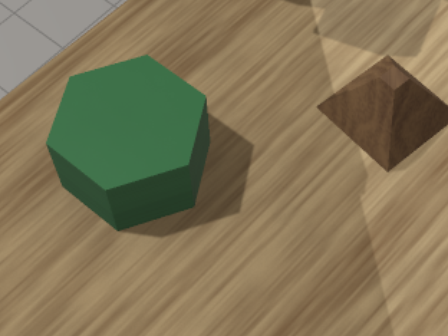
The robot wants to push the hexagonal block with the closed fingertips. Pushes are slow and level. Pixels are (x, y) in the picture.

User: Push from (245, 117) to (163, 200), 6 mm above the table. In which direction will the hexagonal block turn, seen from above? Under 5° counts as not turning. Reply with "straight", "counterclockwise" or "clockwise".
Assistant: clockwise
